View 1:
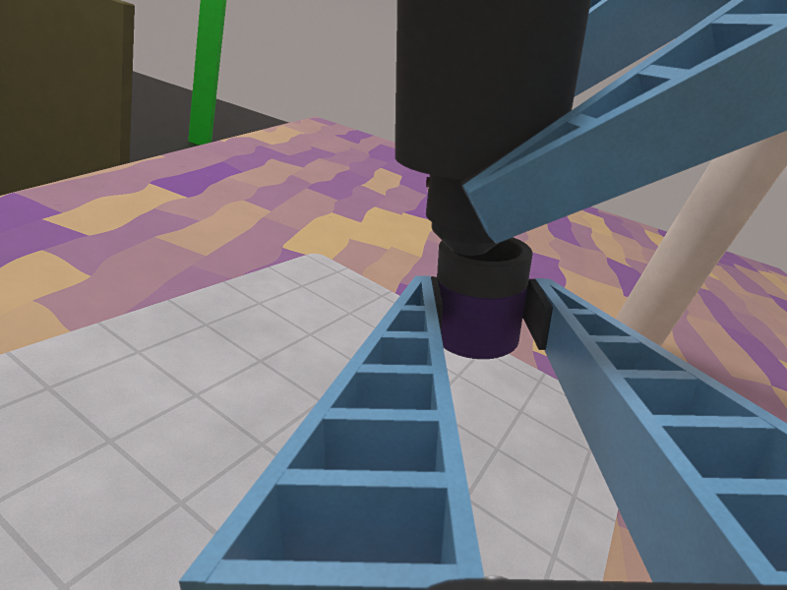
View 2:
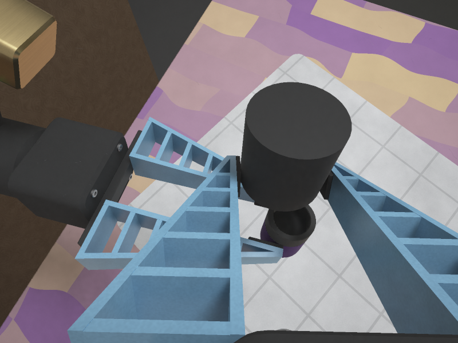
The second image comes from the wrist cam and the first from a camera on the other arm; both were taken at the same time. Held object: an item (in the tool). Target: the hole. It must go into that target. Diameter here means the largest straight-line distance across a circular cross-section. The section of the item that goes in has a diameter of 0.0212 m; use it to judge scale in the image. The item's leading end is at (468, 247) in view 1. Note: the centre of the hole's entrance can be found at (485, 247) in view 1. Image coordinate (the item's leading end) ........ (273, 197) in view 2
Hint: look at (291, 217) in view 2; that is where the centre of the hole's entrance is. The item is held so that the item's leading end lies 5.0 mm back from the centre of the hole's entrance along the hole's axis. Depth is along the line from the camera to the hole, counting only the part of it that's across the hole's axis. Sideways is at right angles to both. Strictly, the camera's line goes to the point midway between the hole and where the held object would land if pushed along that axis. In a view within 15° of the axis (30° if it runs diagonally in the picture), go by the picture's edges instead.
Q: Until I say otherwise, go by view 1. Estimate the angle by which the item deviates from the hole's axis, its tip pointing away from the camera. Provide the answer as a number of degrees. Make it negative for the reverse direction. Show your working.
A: If it were straight, the item would be seen about 69° from end-on
It's seen about 67° from end-on
Its back end leans 69 - 67 = 2° towards the camera, so its tip points away from the camera
Final answer: 2
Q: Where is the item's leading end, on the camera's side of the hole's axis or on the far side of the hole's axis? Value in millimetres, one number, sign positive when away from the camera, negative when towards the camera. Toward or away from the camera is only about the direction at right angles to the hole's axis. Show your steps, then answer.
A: View 1: tip at (468, 247), hole at (485, 247)
View 2: tip at (273, 197), hole at (291, 217)
Let g be the gap along the axis, d the offset away from view 1's camera, and s the offset to the right in view 1
s ≈ -4.8 mm
In view 1 it looks -0.5 mm out along the axis: 0.93 g + 0.36 d + 0.01 s = -0.5
In view 2 it looks -14.9 mm across the axis (right is positive): 0.99 d + 0.16 s = -14.9
Solving: g = 5.0 mm, d = -14.3 mm
Final answer: -14.3
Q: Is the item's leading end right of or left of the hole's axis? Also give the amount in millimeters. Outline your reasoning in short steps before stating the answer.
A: Tip at (468, 247), hole at (485, 247)
Gap along the axis ≈ 5.0 mm
Pushed straight in, it lands at (466, 263)
Its miss has a component of 16.6 px left
Scale that way ≈ 3.43 px/mm
Offset = 16.6 / 3.43 = 4.8 mm
Final answer: 4.8 mm left
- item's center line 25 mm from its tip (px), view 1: (476, 157)
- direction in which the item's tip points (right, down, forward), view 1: [-0.01, 0.88, 0.48]
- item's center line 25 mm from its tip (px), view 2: (280, 174)
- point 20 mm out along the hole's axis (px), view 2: (300, 201)
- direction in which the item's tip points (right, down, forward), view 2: [-0.02, 0.55, 0.83]
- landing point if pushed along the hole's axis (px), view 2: (271, 201)
